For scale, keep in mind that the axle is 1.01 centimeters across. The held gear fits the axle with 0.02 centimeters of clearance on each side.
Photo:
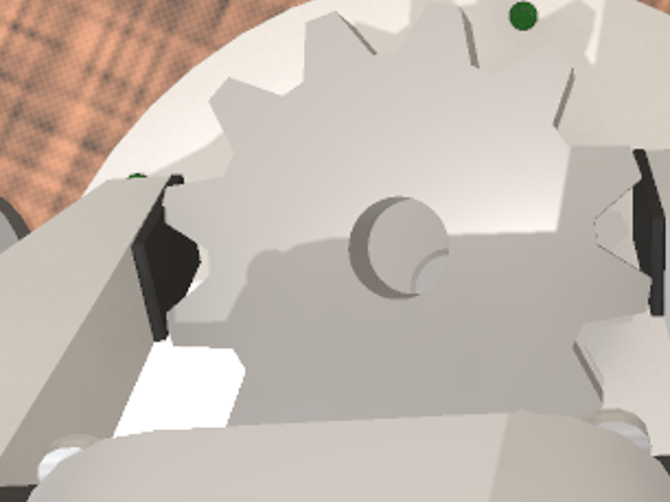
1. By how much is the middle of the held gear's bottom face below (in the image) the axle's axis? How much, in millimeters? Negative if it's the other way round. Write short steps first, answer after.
Leading end at (414, 246), axle at (449, 289)
Gap along the axis ≈ 12.9 mm
Pushed straight on, it lands at (426, 246)
Its miss has a component of 43.8 px toward the top of the picture
Scale that way ≈ 8.25 px/mm
Offset = 43.8 / 8.25 = 5.3 mm
Answer: -5.3

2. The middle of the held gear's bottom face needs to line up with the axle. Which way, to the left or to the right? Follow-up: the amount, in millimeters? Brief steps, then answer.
Leading end at (414, 246), axle at (449, 289)
Gap along the axis ≈ 12.9 mm
Pushed straight on, it lands at (426, 246)
Its miss has a component of 23.4 px to the left
Scale that way ≈ 8.13 px/mm
Offset = 23.4 / 8.13 = 2.9 mm
Answer: Right, 2.9 mm

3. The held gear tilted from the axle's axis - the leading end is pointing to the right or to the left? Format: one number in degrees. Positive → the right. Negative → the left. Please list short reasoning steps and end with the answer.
Leading end at (414, 246)
10 mm back along its center line: (396, 247)
If it were straight, that would be at (402, 246)
The difference has a component of 6.0 px to the left
At about 9.85 px/mm, that's 6.0 / 9.85 = 0.6 mm
Its back end leans asin(0.6 / 10) = 3° that way, so its leading end points to the right
Answer: 3
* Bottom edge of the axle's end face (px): (449, 324)
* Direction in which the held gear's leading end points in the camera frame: [0.11, 0.11, 0.99]
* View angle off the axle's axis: 5 degrees
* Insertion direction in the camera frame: [0.05, 0.12, 0.99]
